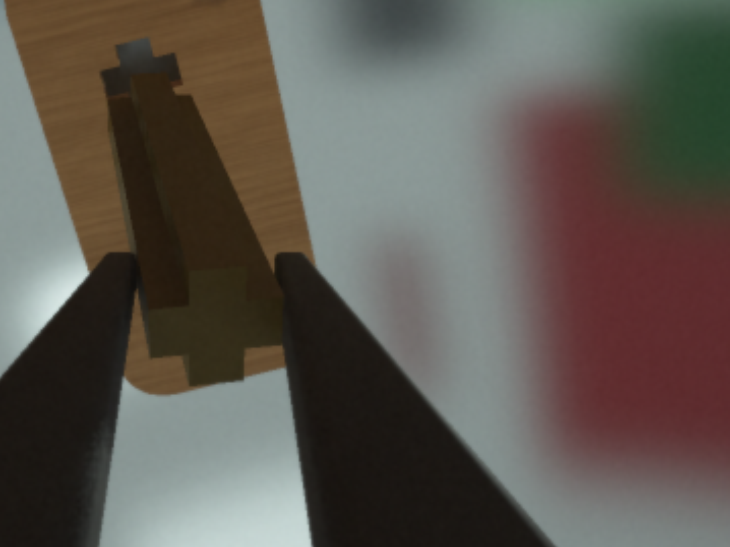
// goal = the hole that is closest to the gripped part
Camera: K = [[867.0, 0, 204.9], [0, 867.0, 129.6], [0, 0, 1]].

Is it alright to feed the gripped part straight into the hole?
Not yet. Tilt the gripped part's rear end 5 degrees to the left, pivoting on its tip. Twist it 13 degrees anticlockwise, as seen from its rear end. Move the gripped part 1.5 mm to the left. Then guide it straight in.
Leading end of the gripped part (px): [149, 113]
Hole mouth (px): [141, 78]
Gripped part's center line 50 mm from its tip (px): [179, 206]
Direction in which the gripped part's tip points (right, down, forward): [-0.17, -0.37, 0.91]
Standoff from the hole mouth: 30.1 mm
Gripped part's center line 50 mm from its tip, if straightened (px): [156, 200]
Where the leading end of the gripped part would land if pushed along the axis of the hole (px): [146, 76]
